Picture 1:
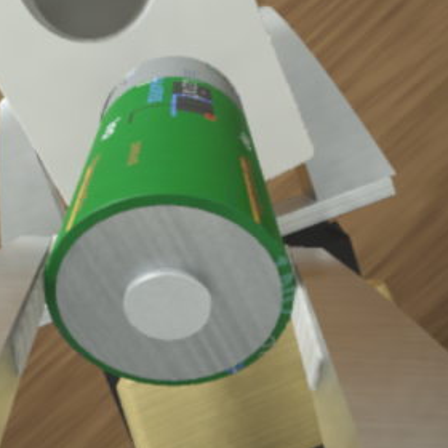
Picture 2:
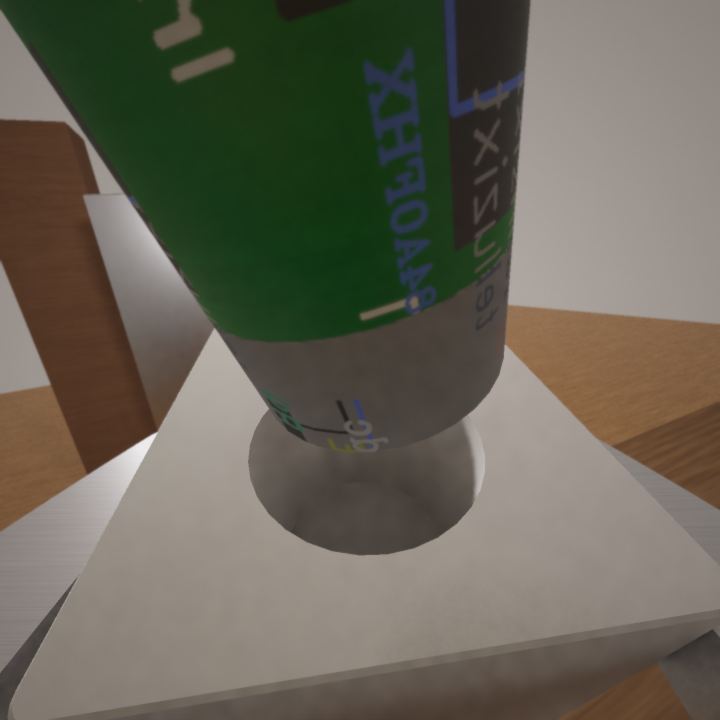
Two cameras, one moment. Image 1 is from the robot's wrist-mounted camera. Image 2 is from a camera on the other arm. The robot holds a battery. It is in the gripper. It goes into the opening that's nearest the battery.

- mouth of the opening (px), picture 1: [165, 129]
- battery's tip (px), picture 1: [174, 123]
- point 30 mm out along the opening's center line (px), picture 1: [187, 158]
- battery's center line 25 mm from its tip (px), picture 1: [172, 172]
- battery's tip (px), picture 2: [376, 350]
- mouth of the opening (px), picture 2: [366, 434]
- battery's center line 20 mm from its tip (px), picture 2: [336, 203]
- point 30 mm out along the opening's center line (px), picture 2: [367, 228]
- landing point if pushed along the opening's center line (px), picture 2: [374, 416]
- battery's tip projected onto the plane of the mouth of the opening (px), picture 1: [166, 114]
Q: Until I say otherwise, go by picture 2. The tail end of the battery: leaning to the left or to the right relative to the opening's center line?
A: left
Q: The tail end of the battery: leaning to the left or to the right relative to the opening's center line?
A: left
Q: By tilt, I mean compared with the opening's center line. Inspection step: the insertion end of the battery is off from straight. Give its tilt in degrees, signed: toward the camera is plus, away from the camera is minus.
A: -8°
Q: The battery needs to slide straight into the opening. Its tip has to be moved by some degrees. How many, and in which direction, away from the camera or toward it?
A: 8 degrees, toward the camera.
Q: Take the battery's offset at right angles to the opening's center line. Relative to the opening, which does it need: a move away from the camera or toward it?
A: toward
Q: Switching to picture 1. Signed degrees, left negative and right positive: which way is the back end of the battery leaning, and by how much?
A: -10°
